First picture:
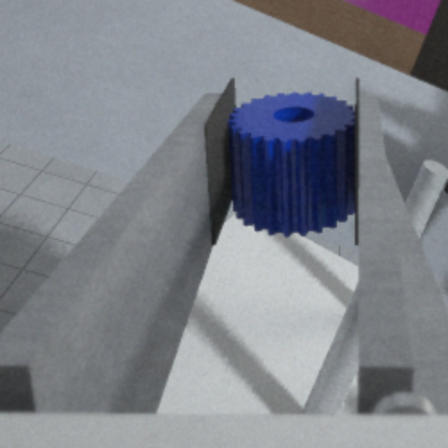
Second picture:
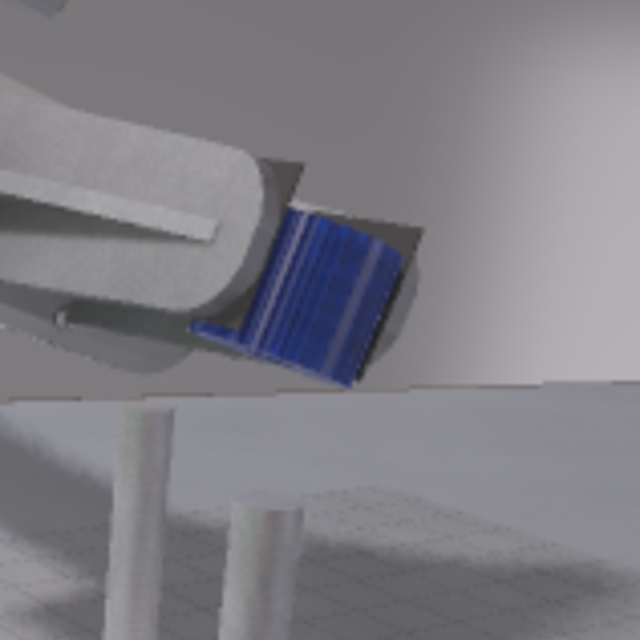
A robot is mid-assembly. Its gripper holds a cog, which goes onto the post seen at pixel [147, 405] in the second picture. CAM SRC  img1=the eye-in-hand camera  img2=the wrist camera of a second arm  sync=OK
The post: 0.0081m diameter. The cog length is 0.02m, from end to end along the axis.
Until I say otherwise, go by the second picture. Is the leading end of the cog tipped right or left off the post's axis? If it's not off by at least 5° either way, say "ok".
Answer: Left
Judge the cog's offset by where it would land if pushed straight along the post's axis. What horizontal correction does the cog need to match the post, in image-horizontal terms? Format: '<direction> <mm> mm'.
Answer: left 17 mm
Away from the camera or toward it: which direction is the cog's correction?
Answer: Toward the camera.
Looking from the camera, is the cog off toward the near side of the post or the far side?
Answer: Far side
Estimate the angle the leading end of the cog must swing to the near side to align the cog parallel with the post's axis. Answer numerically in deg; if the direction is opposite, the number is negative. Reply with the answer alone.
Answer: -12
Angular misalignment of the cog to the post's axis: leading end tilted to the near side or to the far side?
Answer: Near side
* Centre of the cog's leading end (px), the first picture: (296, 202)
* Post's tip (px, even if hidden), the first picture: (393, 246)
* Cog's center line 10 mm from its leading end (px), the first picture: (295, 158)
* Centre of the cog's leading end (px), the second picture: (268, 358)
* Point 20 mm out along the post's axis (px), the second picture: (158, 261)
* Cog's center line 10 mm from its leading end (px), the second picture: (294, 294)
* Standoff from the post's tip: 5 mm
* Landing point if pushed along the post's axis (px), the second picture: (265, 389)
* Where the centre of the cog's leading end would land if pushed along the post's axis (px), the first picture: (289, 220)
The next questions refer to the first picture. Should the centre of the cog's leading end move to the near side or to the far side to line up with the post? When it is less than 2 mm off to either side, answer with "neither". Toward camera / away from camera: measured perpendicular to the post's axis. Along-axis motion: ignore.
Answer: Far side
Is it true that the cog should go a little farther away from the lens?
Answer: Yes
